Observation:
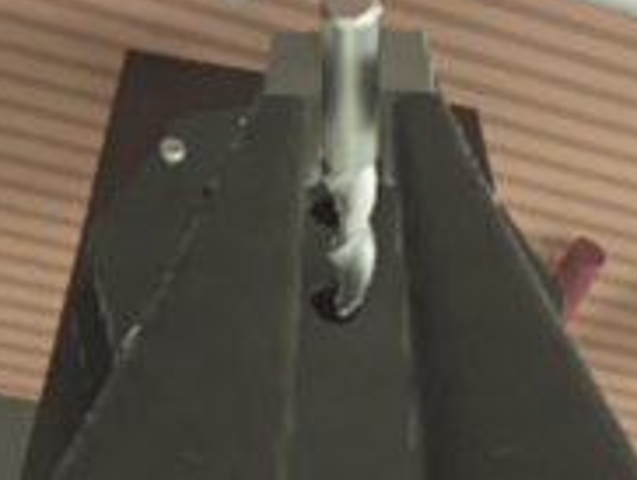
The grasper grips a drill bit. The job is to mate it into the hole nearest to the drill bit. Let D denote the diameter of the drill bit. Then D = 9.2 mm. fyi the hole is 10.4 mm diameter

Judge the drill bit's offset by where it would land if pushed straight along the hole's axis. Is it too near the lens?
No
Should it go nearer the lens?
Yes
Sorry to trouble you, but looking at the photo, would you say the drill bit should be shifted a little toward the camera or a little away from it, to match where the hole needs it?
toward
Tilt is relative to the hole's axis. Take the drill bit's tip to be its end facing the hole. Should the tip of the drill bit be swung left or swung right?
It should be swung left.
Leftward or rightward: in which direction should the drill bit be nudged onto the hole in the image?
Leftward
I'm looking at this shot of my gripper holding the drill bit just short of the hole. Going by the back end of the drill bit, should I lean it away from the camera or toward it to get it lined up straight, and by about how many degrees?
Away from the camera, 15°
